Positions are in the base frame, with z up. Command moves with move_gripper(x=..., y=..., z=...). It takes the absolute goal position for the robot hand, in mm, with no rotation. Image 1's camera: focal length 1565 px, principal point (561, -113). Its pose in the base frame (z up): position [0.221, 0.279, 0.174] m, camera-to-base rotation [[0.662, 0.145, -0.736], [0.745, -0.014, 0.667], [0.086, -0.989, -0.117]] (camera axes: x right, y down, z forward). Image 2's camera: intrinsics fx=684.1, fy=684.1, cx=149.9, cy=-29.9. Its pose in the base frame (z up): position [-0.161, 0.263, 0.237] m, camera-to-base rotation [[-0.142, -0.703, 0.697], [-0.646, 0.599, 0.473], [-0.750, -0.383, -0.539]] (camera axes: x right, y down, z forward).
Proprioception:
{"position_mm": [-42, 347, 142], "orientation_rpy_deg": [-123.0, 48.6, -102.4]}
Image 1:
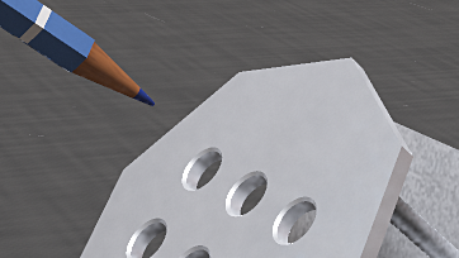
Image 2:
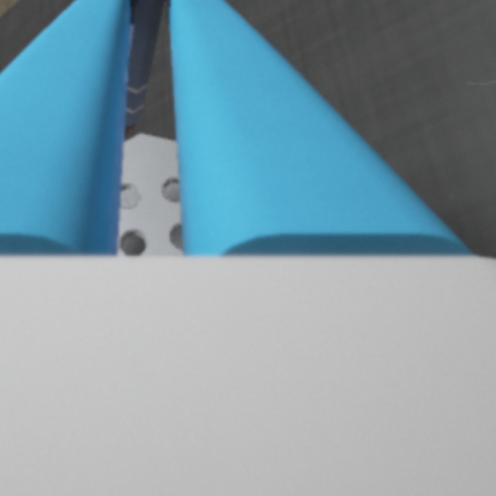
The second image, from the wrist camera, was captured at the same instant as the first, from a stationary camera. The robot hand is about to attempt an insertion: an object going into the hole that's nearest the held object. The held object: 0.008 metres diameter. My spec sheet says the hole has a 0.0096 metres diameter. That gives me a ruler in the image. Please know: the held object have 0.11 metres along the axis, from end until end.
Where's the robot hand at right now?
[-42, 347, 142]
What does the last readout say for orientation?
[-123.0, 48.6, -102.4]
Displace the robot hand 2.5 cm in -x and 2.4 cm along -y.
move_gripper(x=-67, y=323, z=142)
